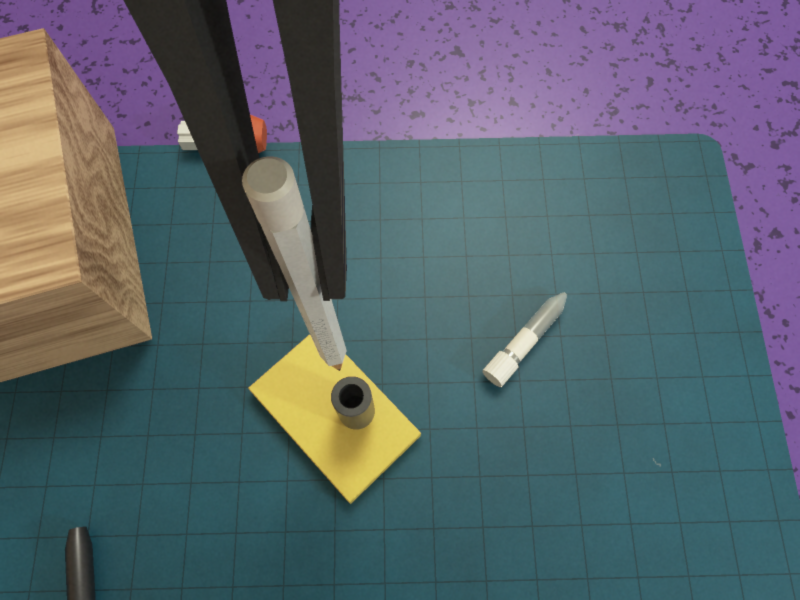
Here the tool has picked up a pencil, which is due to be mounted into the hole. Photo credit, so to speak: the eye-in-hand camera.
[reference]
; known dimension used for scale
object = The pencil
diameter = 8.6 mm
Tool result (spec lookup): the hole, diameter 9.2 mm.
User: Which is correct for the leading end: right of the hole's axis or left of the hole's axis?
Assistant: Left

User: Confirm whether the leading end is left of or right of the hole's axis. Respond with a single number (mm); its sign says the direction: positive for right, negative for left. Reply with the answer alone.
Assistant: -3

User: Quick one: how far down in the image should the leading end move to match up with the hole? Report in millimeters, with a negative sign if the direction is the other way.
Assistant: +6
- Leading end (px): (339, 369)
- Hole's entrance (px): (351, 396)
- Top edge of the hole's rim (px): (351, 383)
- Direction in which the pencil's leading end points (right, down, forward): [0.00, 0.35, 0.94]
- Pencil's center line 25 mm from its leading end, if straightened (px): (331, 349)
